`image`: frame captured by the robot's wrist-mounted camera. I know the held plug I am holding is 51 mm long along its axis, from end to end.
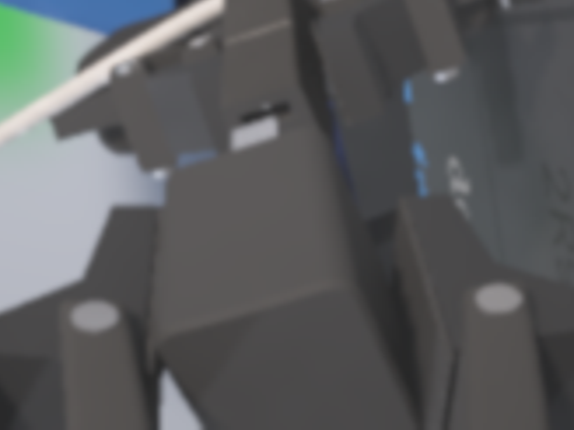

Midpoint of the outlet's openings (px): [281, 146]
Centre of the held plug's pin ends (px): [270, 160]
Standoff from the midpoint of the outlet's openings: 9.4 mm
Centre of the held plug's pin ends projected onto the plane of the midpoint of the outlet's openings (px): [269, 125]

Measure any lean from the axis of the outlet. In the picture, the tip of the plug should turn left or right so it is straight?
right

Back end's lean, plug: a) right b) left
a

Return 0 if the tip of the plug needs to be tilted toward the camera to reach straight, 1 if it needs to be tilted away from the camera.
0

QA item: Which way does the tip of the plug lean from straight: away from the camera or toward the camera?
The tip leans 5° away from the camera.

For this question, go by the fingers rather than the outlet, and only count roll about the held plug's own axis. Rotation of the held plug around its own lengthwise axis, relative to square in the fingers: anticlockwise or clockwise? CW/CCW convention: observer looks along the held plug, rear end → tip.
Anticlockwise

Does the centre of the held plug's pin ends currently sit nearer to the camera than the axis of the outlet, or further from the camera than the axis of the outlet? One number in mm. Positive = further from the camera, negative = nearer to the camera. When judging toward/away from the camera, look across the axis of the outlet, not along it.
-4.3

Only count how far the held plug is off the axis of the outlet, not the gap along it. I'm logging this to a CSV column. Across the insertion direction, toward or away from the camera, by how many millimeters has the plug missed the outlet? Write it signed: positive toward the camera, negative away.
4.3

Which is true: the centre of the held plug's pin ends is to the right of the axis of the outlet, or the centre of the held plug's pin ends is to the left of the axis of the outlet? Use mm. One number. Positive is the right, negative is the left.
-1.7

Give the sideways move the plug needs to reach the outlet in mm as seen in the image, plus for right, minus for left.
+1.7 mm
